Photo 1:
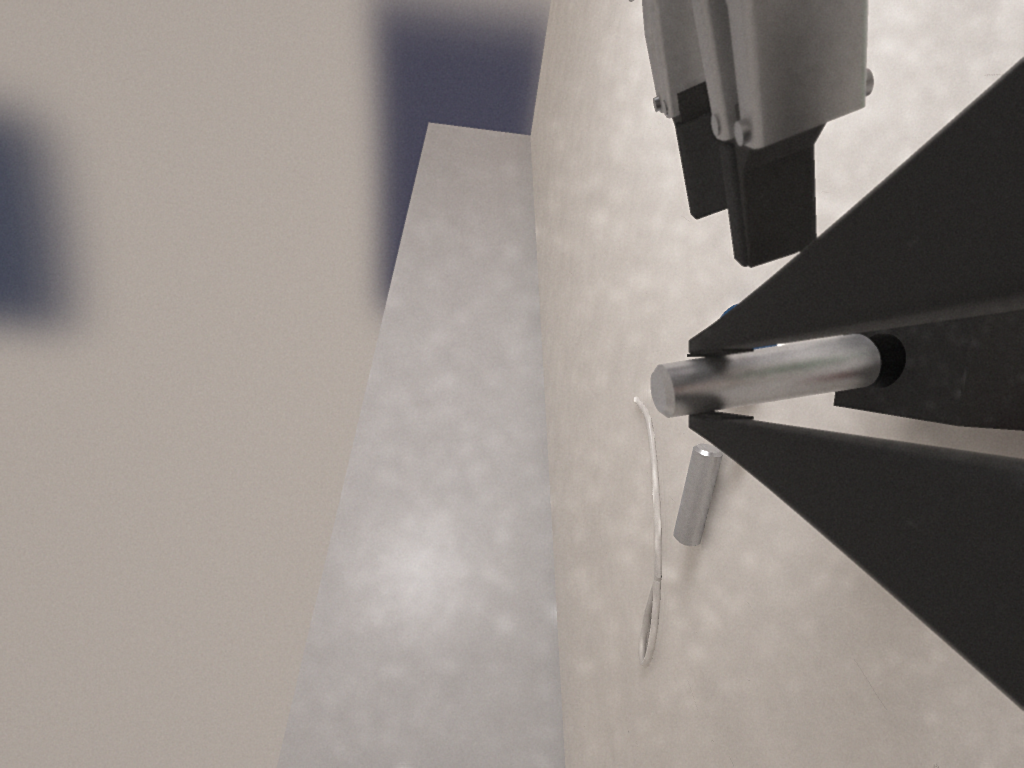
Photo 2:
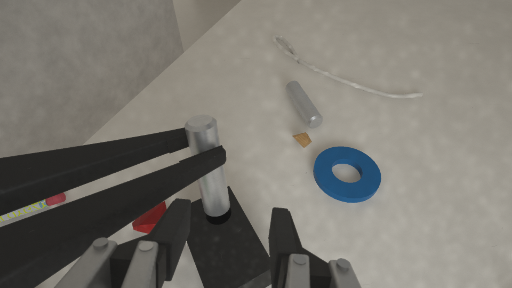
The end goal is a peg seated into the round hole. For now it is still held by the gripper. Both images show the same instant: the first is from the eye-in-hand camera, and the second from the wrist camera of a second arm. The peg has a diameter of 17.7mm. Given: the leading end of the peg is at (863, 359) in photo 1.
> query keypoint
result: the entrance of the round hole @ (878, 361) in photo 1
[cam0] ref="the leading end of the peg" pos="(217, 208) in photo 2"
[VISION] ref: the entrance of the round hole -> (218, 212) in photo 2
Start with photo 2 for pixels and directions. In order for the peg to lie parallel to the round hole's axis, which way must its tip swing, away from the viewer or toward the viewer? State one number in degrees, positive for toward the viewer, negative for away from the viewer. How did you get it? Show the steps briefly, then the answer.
If it were straight, the peg would be seen about 31° from end-on
It's seen about 45° from end-on
Its back end leans 45 - 31 = 14° away from the viewer, so its tip points toward the viewer
Answer: -14
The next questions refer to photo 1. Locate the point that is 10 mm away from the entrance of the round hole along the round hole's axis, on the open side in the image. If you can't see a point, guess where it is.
(851, 358)
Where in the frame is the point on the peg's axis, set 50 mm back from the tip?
(713, 383)
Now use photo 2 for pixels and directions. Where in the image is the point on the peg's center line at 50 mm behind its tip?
(205, 148)
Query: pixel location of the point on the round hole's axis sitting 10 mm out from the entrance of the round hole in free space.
(216, 205)
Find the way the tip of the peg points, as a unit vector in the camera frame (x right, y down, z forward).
[0.07, 0.84, 0.54]
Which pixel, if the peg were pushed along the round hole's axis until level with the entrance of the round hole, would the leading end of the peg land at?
(218, 212)
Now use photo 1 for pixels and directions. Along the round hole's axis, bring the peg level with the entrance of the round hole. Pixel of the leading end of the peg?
(878, 360)
